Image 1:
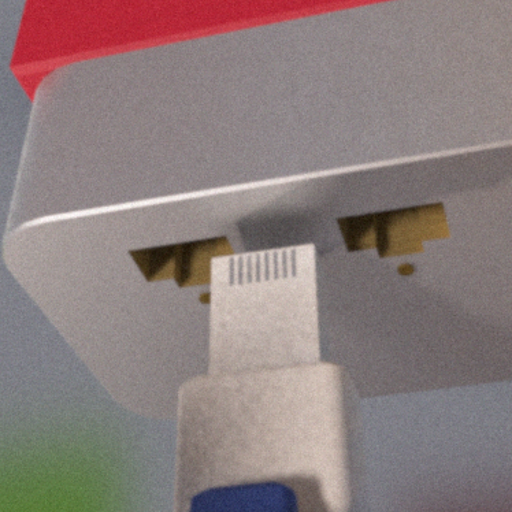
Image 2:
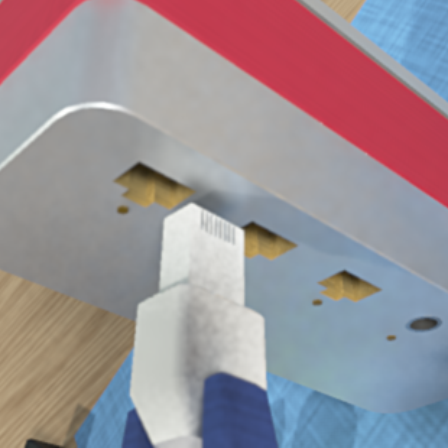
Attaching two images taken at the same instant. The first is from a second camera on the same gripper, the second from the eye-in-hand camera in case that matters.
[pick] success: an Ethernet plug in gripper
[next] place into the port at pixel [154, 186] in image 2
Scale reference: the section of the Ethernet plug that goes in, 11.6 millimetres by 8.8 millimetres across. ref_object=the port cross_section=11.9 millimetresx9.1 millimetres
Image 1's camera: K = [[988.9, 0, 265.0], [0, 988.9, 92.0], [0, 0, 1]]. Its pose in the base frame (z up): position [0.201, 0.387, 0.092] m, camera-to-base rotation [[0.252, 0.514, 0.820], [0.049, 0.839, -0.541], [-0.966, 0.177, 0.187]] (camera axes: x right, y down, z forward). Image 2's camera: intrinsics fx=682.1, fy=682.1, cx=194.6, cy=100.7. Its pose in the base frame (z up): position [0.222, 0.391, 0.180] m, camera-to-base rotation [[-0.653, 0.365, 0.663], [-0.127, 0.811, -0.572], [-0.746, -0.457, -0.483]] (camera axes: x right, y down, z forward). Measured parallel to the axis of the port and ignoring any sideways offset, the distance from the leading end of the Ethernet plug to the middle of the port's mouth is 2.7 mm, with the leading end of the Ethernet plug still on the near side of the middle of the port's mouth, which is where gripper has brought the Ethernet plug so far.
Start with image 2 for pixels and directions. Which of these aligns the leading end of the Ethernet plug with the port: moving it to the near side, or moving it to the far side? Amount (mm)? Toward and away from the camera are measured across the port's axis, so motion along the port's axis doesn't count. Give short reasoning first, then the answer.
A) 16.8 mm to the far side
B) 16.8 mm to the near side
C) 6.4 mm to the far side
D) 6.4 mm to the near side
Image 2: tip at (204, 223), port at (154, 186)
Image 1: tip at (269, 264), port at (185, 259)
Let g be the gap along the axis, d the offset away from image 2's camera, and s the offset to the right in image 2
s ≈ 8.1 mm
In image 2 it looks 5.7 mm out along the axis: 0.81 g + 0.59 d - 0.03 s = 5.7
In image 1 it looks 9.5 mm across the axis (right is positive): 0.87 d + 0.49 s = 9.5
Solving: g = 2.7 mm, d = 6.4 mm
Final answer: D
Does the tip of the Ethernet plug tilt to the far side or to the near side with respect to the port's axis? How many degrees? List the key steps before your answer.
If it were straight, the Ethernet plug would be seen about 57° from end-on
It's seen about 59° from end-on
Its tail end leans 59 - 57 = 2° to the far side, so its tip points to the near side
Final answer: 2° to the near side
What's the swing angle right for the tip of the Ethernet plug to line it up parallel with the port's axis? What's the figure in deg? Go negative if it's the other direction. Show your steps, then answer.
Tip at (204, 223)
30 mm back along its center line: (198, 414)
If it were straight, that would be at (206, 412)
The difference has a component of 7.0 px left
At about 7.37 px/mm, that's 7.0 / 7.37 = 0.9 mm
Its tail end leans asin(0.9 / 30) = 2° that way, so its tip points right
Final answer: -2
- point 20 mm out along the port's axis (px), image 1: (174, 422)
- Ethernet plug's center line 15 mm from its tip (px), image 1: (271, 391)
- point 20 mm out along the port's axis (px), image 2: (149, 301)
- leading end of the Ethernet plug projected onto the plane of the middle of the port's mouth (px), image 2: (204, 209)
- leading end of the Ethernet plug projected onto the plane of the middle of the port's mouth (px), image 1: (269, 244)
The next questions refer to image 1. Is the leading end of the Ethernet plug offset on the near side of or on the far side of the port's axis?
near side
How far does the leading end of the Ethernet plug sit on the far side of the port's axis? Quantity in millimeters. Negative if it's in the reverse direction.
-3.5
